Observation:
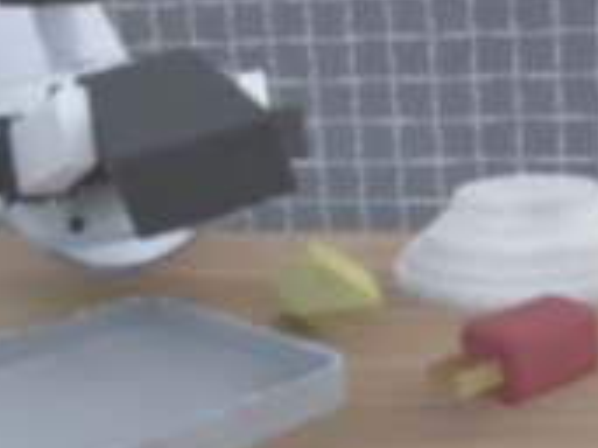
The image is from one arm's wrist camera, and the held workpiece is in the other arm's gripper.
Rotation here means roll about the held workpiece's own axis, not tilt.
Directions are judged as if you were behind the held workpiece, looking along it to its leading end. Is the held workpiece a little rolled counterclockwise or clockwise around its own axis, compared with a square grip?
clockwise
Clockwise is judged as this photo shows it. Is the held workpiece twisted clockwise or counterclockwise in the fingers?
counterclockwise
